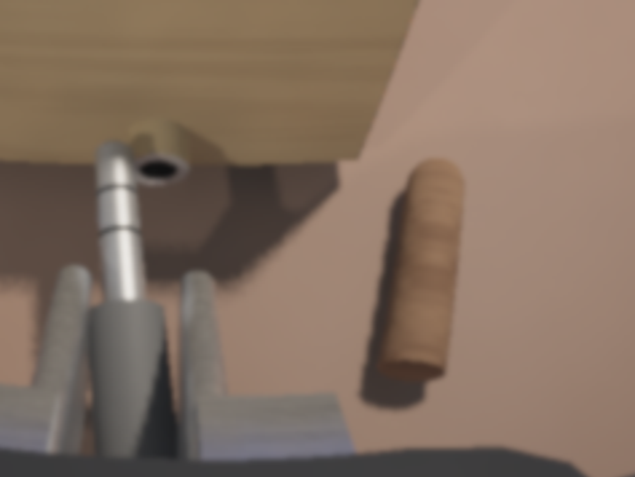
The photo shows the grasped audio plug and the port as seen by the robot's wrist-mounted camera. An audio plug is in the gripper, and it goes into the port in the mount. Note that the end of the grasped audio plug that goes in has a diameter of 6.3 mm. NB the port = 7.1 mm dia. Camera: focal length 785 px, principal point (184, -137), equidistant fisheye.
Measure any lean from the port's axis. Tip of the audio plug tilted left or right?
Left
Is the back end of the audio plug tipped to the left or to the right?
right
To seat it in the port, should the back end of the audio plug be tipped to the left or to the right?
left
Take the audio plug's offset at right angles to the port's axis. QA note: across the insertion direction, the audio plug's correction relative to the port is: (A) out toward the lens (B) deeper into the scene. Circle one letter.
B
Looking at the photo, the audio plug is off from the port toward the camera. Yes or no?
Yes
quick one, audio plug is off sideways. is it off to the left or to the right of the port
to the left
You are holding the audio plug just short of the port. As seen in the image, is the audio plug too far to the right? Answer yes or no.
No
